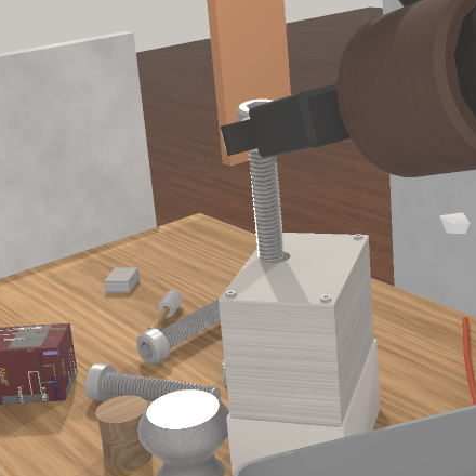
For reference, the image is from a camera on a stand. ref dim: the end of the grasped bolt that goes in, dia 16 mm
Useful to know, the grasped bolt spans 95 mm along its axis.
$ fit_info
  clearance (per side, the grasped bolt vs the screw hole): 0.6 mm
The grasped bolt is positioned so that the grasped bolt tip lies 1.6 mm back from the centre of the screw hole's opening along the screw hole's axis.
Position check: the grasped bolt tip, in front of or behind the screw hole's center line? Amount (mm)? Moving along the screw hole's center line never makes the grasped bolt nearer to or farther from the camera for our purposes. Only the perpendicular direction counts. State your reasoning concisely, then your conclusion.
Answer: Tip at (271, 255), screw hole at (276, 257)
Gap along the axis ≈ 1.6 mm
Pushed straight in, it lands at (271, 258)
Its miss has a component of 1.0 px toward the viewer
Scale that way ≈ 0.64 px/mm
Offset = 1.0 / 0.64 = 1.6 mm
=> in front, 1.6 mm
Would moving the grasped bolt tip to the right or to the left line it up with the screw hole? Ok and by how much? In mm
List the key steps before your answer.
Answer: Tip at (271, 255), screw hole at (276, 257)
Gap along the axis ≈ 1.6 mm
Pushed straight in, it lands at (271, 258)
Its miss has a component of 4.7 px to the left
Scale that way ≈ 1.68 px/mm
Offset = 4.7 / 1.68 = 2.8 mm
=> right, 2.8 mm
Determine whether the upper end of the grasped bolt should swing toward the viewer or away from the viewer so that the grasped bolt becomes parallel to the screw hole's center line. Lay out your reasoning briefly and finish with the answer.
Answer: Tip at (271, 255)
50 mm back along its center line: (264, 179)
If it were straight, that would be at (264, 175)
The difference has a component of 2.8 px toward the viewer
At about 0.52 px/mm, that's 2.8 / 0.52 = 5.4 mm
Its upper end leans asin(5.4 / 50) = 6° that way, so its tip points away from the viewer
=> away
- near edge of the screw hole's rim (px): (276, 262)
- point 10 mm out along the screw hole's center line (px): (274, 241)
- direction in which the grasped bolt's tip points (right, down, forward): [0.07, 0.92, 0.39]
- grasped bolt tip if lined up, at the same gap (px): (275, 254)
